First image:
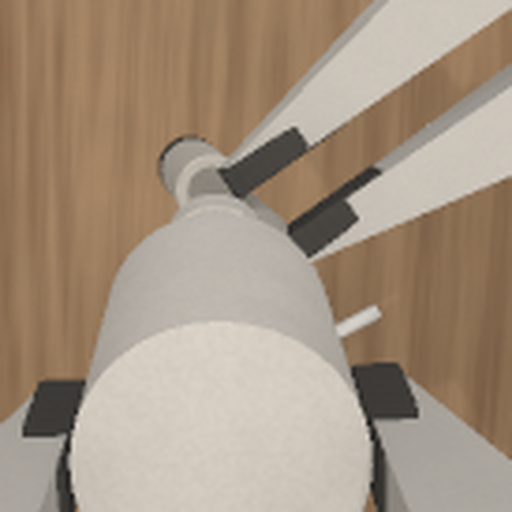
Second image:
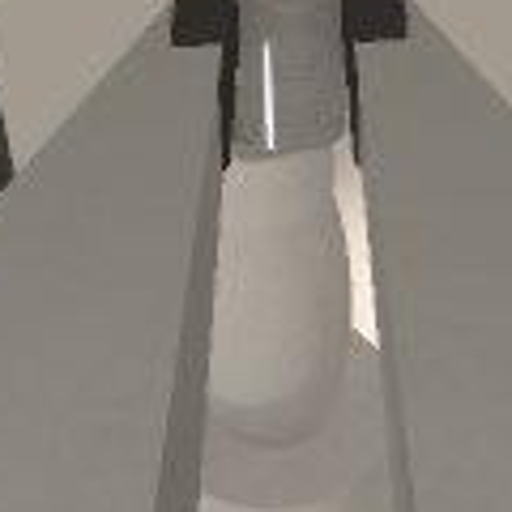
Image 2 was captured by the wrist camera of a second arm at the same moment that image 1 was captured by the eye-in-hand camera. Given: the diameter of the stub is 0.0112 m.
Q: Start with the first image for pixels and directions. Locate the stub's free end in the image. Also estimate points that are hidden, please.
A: (257, 238)
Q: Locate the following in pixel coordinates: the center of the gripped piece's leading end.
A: (215, 241)
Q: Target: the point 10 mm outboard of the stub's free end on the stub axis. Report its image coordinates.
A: (267, 249)
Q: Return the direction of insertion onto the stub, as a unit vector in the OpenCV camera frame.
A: [-0.09, -0.13, 0.99]
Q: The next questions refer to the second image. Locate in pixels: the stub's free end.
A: (294, 126)
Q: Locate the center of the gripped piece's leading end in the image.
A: (255, 112)
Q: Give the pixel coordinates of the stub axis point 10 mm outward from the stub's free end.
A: (298, 211)
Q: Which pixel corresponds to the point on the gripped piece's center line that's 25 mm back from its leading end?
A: (265, 290)
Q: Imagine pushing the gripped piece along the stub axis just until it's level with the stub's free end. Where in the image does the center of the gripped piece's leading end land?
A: (255, 100)
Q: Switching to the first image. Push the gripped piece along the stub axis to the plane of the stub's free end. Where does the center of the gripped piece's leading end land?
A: (214, 239)
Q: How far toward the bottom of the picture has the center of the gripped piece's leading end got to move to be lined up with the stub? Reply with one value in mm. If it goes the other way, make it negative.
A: 0.0
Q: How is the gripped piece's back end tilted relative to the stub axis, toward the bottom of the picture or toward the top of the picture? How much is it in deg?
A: Down, 5.0°
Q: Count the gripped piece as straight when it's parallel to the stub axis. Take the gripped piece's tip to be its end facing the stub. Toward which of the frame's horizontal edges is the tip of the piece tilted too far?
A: Toward the top edge
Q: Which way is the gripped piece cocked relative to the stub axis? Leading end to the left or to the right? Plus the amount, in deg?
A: Right, 7.3°
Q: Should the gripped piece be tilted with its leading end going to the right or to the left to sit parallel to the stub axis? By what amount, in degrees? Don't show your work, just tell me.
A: Left, 7.3°
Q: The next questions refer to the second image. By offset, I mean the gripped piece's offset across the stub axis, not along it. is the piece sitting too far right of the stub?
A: no
